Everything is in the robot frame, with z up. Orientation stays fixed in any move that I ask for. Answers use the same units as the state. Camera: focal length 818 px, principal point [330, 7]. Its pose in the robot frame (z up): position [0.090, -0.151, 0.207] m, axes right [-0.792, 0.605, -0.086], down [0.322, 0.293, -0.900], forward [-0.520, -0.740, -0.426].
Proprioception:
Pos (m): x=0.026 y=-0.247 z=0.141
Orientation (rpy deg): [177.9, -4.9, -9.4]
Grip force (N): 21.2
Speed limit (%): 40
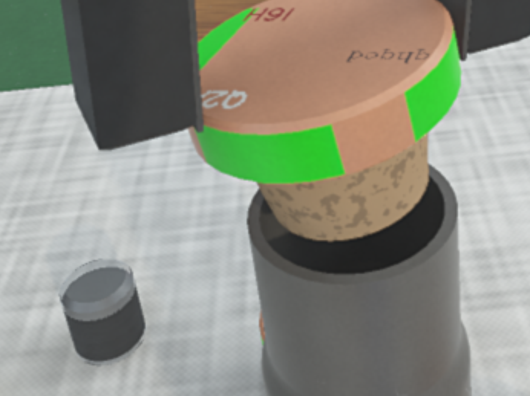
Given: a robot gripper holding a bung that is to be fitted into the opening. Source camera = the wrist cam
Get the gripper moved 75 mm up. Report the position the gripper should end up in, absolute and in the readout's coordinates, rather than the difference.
x=0.026 y=-0.247 z=0.216
